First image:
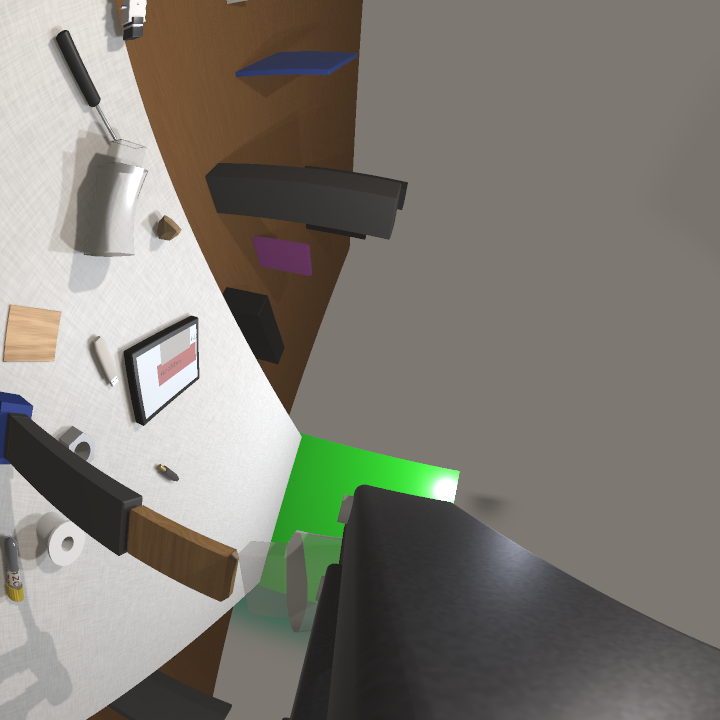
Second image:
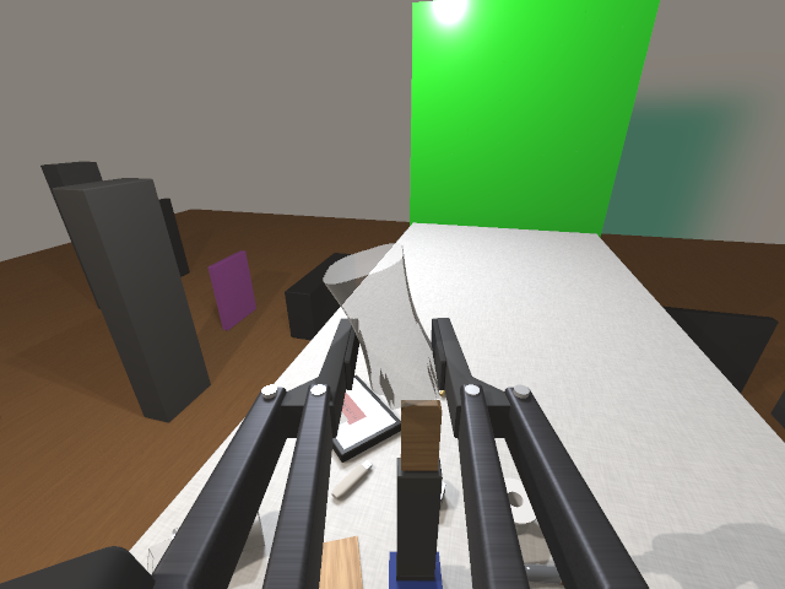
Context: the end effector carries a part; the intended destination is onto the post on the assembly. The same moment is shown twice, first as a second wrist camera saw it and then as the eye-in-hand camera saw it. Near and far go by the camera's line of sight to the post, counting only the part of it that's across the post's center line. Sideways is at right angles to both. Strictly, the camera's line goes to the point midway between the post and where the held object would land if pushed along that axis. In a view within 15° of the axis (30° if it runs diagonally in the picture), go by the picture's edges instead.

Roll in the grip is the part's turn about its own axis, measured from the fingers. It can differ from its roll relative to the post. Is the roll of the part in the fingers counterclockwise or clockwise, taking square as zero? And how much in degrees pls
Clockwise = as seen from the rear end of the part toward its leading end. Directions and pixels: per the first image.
0 deg
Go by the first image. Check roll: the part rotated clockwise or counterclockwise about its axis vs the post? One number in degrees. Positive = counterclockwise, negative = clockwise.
0
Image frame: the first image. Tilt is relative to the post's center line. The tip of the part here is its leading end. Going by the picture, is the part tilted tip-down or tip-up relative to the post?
tip-down
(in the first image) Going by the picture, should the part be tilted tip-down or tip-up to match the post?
tip-up
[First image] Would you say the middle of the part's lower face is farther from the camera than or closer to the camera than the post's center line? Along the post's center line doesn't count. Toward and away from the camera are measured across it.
Closer
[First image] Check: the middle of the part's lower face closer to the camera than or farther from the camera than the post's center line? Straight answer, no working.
Closer
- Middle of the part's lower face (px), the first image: (249,577)
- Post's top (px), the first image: (233,578)
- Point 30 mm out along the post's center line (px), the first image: (319,606)
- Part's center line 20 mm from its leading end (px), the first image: (308,581)
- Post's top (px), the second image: (421,402)
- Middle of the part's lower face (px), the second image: (414,395)
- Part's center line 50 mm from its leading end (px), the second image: (380,306)
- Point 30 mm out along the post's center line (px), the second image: (423,350)
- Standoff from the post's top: 5.4 mm
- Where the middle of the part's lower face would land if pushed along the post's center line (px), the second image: (414,404)
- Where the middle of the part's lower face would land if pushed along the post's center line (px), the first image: (234,571)
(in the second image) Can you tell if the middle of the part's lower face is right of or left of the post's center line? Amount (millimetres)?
Left, 3.3 mm
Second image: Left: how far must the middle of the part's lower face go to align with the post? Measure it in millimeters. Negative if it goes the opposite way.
-3.3
